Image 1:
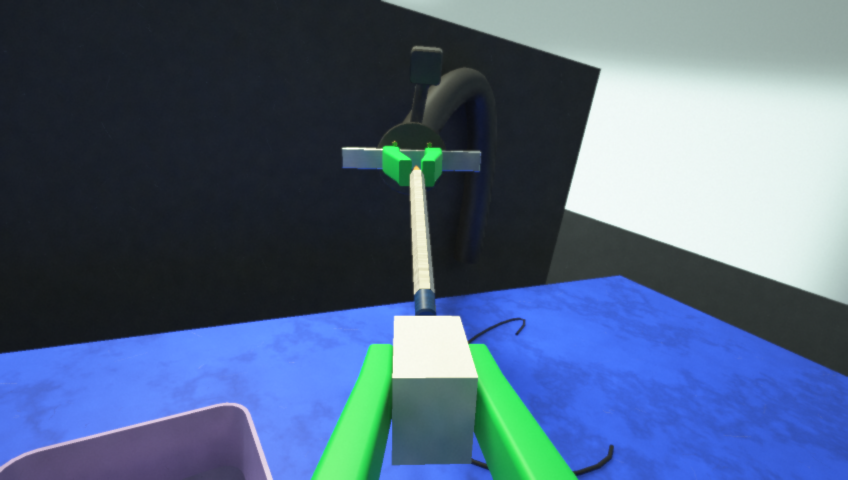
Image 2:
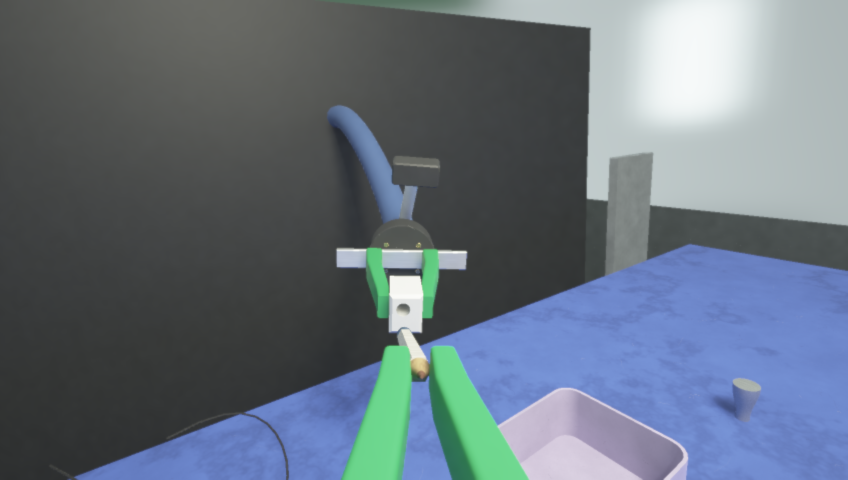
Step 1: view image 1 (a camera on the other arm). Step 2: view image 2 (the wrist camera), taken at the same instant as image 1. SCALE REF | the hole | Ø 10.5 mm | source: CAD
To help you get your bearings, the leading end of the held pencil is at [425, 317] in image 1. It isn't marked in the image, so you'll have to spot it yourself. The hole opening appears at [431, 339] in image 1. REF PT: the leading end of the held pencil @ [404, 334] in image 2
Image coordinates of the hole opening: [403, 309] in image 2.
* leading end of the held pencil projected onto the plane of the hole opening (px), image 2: [403, 315]
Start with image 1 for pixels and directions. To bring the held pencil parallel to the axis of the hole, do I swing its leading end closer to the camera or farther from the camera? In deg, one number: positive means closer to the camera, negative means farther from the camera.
22
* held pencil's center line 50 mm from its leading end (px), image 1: [421, 246]
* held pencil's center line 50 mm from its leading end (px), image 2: [407, 343]
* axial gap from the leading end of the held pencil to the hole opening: 28.0 mm
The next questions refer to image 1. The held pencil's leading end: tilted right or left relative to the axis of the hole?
left
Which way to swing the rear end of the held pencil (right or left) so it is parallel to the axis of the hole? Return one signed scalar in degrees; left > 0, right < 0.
3
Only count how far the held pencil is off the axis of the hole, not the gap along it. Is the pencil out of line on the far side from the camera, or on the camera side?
On the far side from the camera, 4.6 mm.
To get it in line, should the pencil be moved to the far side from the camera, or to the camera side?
To the camera side, 4.6 mm.
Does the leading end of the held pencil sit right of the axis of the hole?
no
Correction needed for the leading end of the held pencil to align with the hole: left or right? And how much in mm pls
right, 0.8 mm
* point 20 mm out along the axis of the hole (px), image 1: [427, 316]
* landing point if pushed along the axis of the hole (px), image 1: [430, 350]
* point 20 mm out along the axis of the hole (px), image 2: [403, 322]
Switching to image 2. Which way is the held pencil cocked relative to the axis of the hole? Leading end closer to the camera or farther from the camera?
farther
